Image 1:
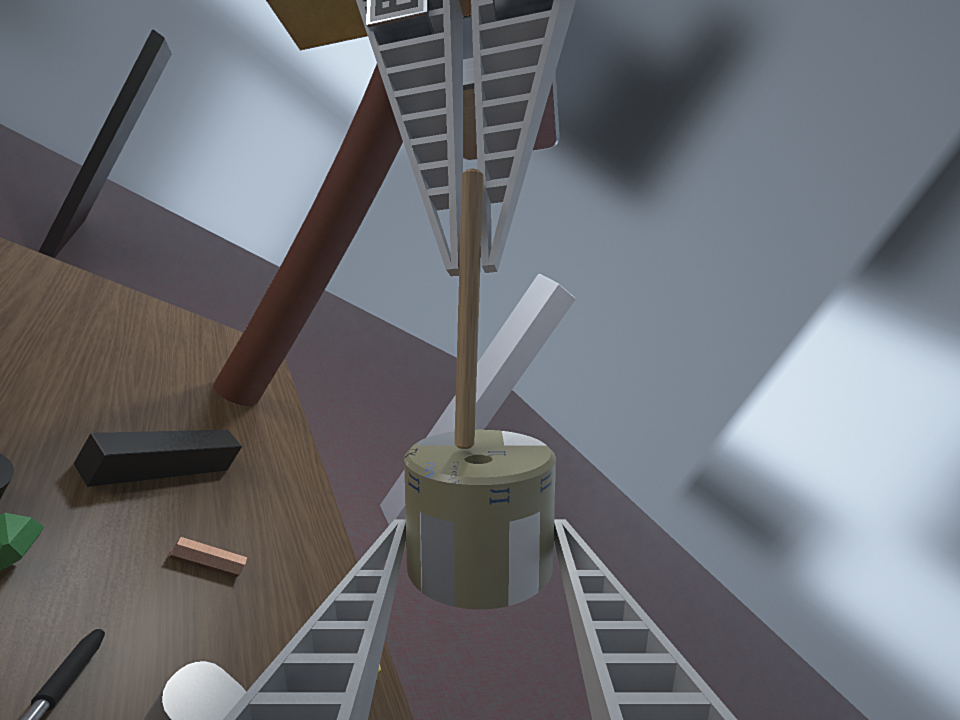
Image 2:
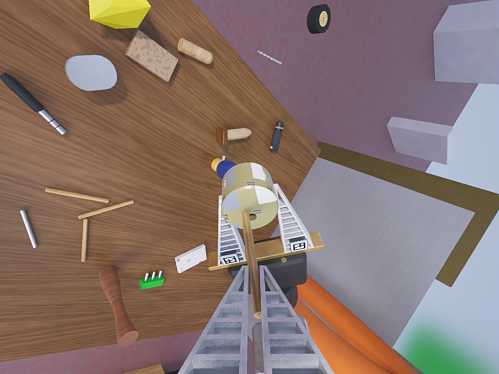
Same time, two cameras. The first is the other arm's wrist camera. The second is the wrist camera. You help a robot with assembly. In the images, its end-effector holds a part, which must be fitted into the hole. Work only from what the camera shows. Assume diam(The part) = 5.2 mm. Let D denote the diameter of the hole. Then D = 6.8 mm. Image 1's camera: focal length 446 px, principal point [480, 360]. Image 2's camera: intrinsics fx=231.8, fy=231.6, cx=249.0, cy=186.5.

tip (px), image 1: [464, 447]
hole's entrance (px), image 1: [478, 458]
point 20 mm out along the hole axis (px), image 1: [478, 378]
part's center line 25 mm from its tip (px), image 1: [467, 350]
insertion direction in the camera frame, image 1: [0.00, 0.99, 0.13]
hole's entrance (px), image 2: [251, 217]
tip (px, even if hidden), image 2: [245, 213]
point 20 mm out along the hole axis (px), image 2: [254, 239]
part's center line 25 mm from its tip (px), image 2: [249, 241]
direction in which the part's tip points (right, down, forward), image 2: [-0.11, -0.56, 0.82]
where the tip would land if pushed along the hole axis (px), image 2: [245, 212]
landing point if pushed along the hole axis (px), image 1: [464, 451]
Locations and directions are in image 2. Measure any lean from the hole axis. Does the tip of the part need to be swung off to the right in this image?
Yes.
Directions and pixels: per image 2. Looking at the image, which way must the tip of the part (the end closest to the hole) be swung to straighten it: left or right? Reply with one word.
right
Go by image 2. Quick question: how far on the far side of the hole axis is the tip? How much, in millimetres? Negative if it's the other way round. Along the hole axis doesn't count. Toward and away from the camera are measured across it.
-5
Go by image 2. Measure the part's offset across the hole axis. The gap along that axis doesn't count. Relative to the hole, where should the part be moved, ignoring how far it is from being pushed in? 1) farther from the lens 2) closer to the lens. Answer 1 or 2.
1
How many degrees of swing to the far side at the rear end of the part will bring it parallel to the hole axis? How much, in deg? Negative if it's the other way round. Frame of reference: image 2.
1
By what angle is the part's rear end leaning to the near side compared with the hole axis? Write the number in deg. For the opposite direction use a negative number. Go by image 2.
1
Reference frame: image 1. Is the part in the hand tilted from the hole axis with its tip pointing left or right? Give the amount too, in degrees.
2° left
